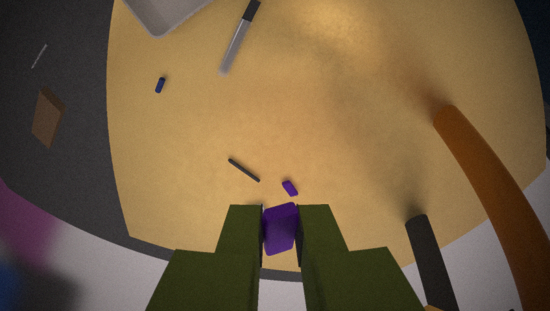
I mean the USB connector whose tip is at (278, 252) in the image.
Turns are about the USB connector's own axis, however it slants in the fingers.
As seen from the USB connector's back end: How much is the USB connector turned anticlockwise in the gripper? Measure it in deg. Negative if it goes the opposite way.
+18.8
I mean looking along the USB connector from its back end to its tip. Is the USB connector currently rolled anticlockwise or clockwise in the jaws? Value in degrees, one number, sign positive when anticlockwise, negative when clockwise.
+18.8
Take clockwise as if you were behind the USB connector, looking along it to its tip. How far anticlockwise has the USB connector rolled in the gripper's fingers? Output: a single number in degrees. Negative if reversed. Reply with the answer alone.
+18.8
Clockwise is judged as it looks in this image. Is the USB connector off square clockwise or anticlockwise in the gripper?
anticlockwise
